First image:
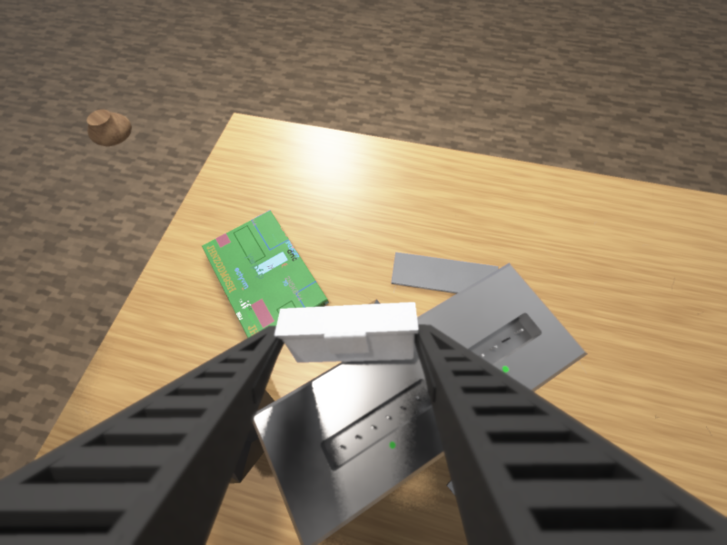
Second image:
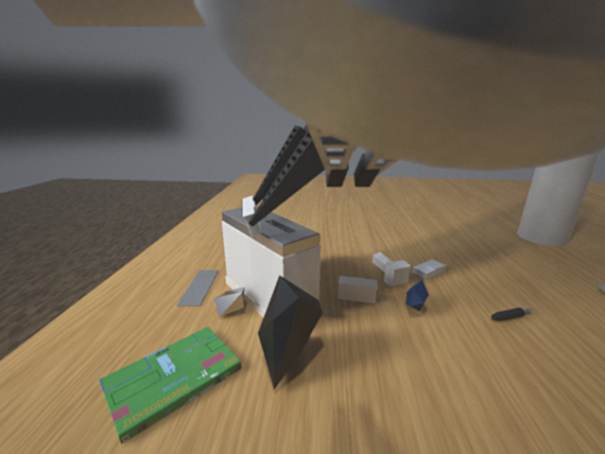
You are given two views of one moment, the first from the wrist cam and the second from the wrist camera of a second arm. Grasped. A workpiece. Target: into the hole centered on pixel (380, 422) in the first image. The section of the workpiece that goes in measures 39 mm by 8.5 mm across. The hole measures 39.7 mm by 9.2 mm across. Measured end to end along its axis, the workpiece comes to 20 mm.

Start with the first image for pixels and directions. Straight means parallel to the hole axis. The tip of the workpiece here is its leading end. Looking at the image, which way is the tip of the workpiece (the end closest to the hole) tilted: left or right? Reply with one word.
right
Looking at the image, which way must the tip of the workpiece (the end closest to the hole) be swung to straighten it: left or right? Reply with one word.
left
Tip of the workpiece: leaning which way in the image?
Right
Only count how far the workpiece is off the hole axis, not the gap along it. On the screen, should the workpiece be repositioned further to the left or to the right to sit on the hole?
It should be repositioned further to the right.
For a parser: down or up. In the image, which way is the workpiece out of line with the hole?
up
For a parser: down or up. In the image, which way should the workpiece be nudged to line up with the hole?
down
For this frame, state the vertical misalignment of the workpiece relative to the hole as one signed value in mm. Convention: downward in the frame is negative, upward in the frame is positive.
+22.4 mm
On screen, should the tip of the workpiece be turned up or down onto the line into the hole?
up
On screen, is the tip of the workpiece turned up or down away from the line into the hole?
down
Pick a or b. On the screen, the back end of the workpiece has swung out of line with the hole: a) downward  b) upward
b
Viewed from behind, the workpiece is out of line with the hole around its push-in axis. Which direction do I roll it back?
Counterclockwise
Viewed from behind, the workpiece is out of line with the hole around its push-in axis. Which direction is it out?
Clockwise
